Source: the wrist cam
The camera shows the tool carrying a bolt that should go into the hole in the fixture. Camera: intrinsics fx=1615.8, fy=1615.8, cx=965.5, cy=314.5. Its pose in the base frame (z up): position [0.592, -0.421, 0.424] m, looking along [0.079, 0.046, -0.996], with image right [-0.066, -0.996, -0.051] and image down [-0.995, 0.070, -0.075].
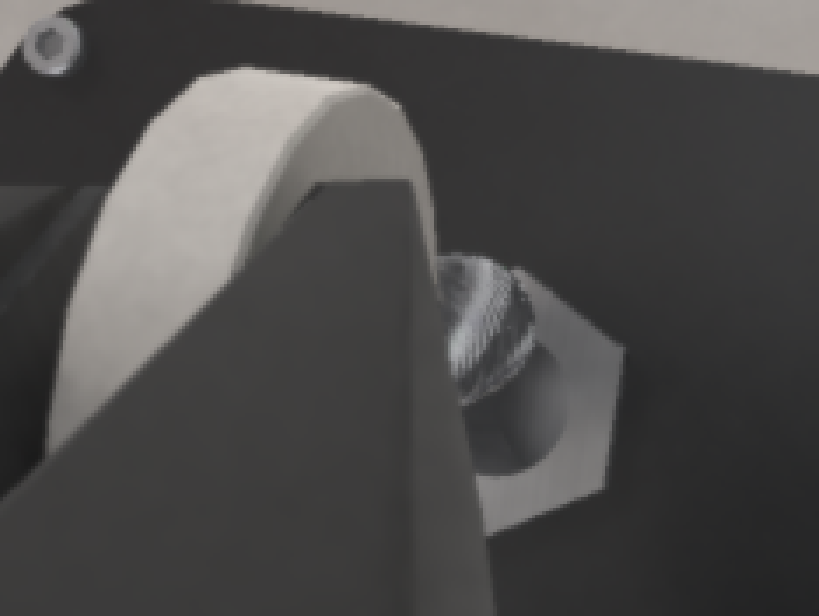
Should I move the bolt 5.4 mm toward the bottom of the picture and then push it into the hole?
No. Tilt the bolt's back end 9 degrees toward the top of the picture and 6 degrees away from the viewer, pivoting on its leading end. Then make that move, and guide it straight in.

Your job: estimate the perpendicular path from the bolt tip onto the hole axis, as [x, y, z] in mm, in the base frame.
[-5.2, 1.4, 0.0]

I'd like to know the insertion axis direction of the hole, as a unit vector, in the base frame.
[0.00, 0.00, -1.00]

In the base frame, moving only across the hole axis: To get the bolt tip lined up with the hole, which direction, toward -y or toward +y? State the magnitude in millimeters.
+y, 1.4 mm

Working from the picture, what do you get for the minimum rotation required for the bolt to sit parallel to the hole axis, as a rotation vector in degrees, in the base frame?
[-4, 10, 0]

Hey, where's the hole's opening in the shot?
(497, 402)

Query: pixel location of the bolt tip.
(467, 323)

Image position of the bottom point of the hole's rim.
(486, 476)

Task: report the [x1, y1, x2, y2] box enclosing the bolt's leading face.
[397, 254, 536, 392]

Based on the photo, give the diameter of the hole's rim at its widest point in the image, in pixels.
148 px

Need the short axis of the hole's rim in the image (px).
143 px

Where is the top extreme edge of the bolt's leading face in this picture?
(474, 255)

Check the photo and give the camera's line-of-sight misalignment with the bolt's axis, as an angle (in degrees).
16 degrees

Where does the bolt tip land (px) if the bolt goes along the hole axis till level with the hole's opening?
(513, 332)
